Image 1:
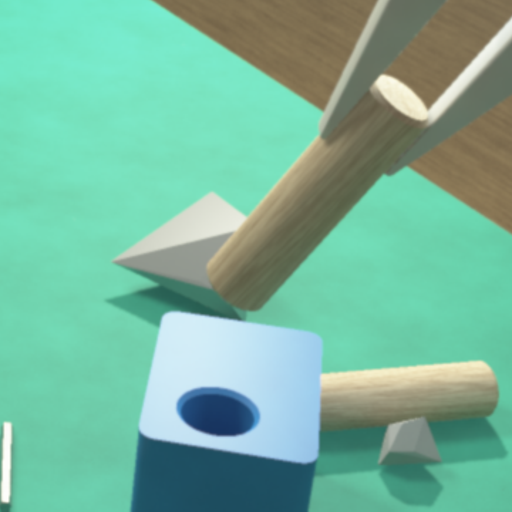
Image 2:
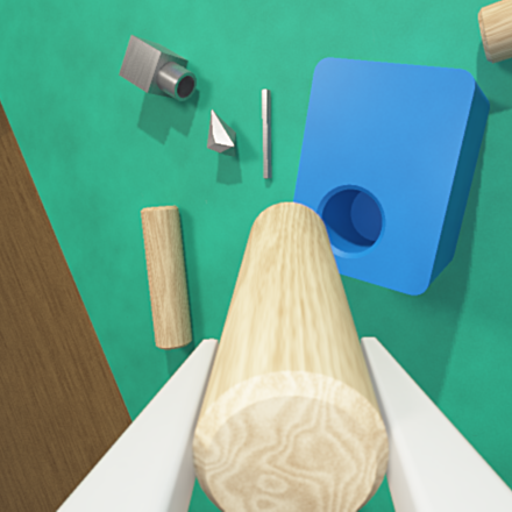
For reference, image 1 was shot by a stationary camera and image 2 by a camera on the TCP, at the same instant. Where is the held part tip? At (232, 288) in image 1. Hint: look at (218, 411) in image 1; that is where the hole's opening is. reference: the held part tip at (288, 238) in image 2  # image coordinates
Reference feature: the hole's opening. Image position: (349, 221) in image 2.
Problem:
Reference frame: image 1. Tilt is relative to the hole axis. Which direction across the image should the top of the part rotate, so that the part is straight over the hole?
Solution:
Left

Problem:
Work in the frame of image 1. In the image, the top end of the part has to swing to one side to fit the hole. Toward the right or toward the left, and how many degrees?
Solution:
Toward the left, 29°

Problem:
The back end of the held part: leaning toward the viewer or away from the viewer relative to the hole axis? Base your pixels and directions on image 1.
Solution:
Toward

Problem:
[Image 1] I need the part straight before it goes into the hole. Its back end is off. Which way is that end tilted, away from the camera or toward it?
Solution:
Toward the camera.

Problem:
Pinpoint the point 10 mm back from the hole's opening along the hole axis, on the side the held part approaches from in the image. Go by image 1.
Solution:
(220, 389)

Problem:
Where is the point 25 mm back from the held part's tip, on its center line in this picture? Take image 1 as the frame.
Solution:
(272, 243)

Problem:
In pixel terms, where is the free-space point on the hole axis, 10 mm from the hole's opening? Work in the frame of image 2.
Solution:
(340, 224)

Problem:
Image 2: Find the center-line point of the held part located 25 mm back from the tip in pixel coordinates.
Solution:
(289, 264)

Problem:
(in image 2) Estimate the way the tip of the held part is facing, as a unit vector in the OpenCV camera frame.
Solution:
[-0.02, -0.28, 0.96]

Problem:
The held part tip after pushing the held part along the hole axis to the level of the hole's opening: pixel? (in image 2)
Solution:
(347, 221)

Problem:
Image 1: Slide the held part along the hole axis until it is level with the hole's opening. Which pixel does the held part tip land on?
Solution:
(216, 410)

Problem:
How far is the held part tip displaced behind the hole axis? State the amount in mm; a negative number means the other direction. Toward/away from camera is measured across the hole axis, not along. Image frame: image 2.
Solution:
+1
